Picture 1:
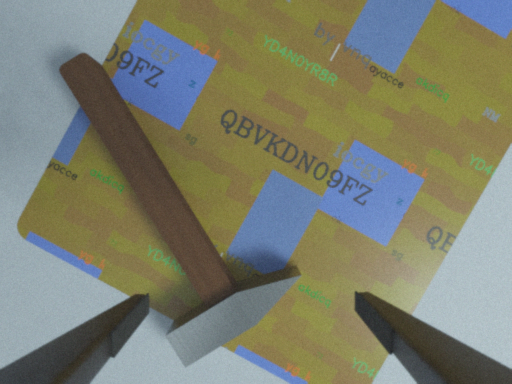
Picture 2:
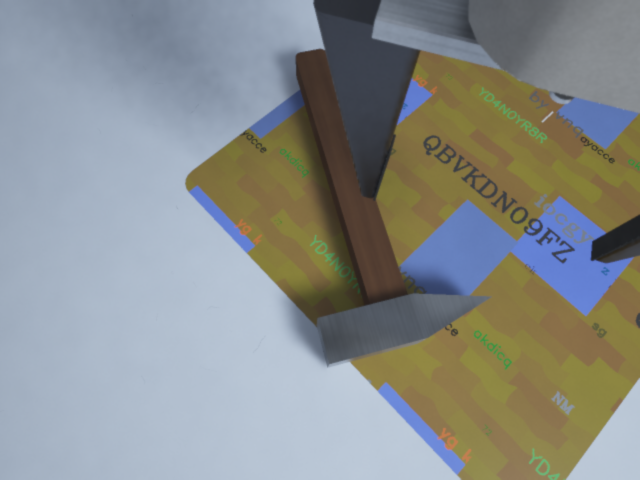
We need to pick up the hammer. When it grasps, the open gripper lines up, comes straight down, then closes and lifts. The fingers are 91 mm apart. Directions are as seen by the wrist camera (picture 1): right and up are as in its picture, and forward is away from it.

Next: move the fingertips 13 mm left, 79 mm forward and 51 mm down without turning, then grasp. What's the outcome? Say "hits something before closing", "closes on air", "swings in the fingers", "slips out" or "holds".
slips out

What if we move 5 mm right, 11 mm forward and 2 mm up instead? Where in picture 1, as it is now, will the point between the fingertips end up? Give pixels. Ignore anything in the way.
[262, 290]

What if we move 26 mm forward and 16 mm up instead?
[253, 255]

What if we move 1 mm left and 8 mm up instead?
[250, 284]

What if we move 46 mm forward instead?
[253, 275]

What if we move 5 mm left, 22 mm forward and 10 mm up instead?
[243, 267]

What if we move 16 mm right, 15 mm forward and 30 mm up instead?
[285, 229]

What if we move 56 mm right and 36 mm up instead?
[378, 221]

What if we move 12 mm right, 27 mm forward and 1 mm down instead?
[275, 286]
